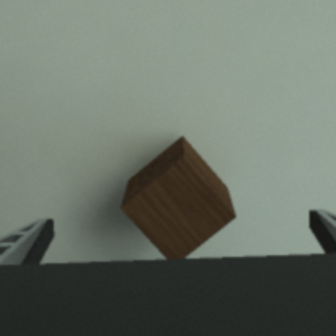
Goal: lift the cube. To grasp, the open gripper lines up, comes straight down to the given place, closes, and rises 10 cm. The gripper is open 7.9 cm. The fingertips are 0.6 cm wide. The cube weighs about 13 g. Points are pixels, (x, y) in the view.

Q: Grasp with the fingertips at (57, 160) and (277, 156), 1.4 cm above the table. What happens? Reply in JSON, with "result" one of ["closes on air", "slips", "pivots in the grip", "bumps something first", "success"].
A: {"result": "slips"}
